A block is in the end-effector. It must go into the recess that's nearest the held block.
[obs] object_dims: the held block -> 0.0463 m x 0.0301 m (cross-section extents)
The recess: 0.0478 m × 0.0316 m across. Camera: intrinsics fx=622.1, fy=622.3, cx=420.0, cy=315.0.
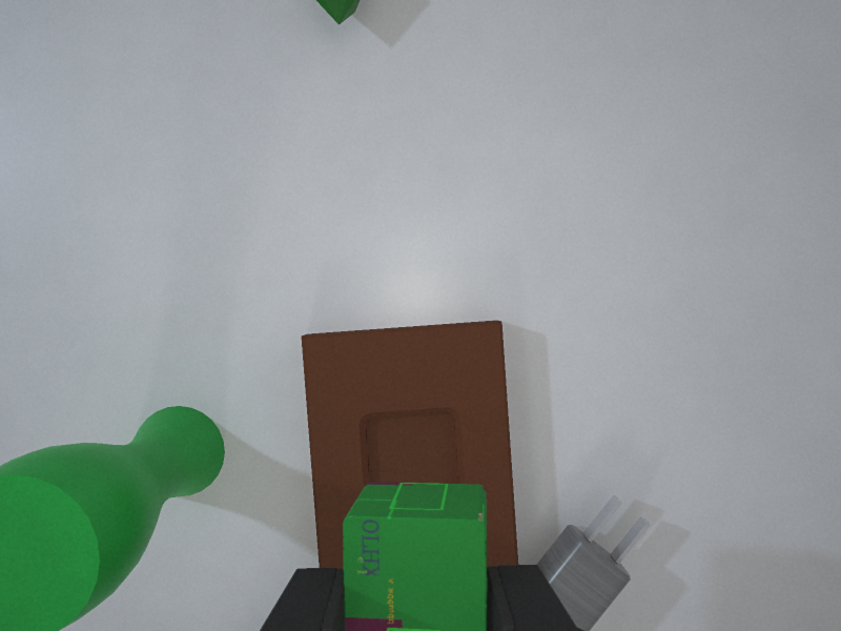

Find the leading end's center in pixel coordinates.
(425, 575)
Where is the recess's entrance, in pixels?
(414, 483)
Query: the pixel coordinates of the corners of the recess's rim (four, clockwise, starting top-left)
(364, 419), (454, 412), (463, 547), (374, 554)
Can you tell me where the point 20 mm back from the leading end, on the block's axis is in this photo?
(416, 618)
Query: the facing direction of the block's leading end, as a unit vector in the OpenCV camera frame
[0.11, -0.05, 0.99]
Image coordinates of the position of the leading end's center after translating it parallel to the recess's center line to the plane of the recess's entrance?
(422, 492)
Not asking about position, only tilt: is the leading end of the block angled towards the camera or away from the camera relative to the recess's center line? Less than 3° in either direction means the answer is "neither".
neither
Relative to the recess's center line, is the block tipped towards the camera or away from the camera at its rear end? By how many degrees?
Away, 1.0°
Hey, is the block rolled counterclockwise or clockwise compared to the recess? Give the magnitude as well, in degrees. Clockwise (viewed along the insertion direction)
Clockwise, 3.5°
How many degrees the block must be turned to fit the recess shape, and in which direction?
3.5° counterclockwise
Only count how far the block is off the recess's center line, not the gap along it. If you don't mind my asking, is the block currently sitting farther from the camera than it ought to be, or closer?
farther
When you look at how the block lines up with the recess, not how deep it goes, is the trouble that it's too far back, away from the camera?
Yes
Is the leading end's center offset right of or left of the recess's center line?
Right
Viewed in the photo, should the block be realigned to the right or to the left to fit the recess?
Left
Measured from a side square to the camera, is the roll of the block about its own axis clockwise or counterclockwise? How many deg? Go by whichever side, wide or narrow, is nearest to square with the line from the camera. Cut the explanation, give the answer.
Counterclockwise, 12.5°
